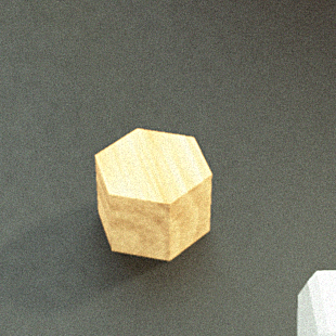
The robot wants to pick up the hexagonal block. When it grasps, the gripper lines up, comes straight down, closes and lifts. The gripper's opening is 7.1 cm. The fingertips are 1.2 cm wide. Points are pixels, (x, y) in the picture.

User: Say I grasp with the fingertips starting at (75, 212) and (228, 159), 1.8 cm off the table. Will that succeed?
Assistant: Yes
